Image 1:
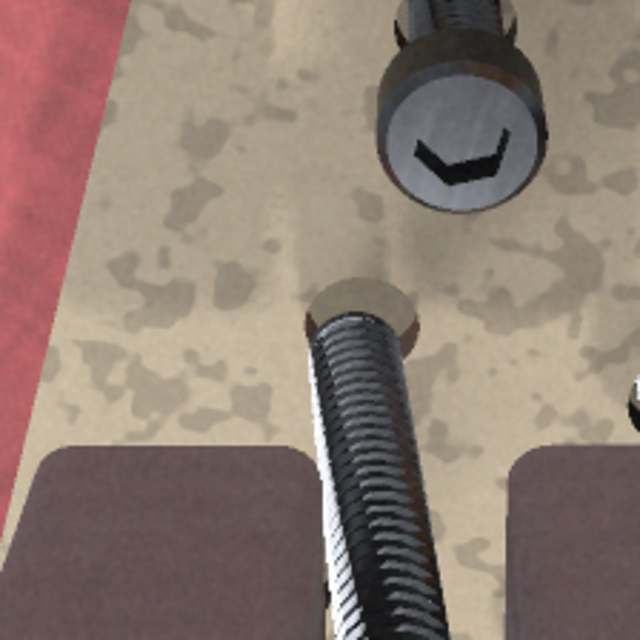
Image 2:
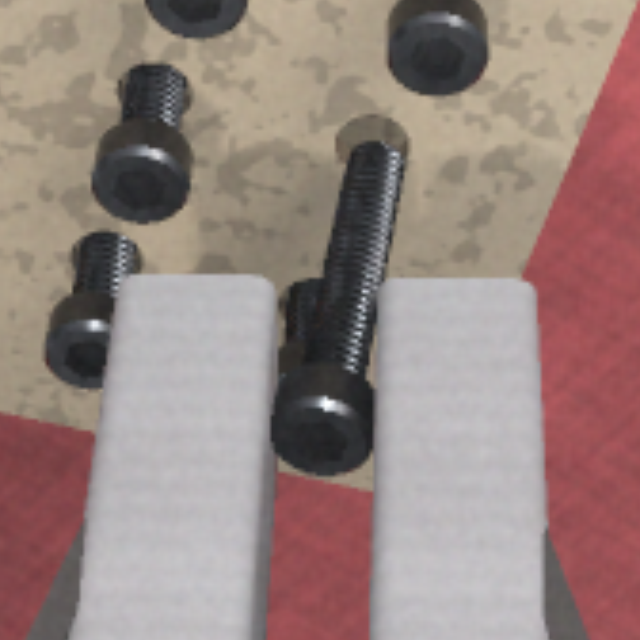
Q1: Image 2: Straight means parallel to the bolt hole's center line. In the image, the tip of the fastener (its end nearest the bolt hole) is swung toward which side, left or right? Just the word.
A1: right
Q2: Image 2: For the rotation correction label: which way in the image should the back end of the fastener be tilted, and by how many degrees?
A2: Right, 6°
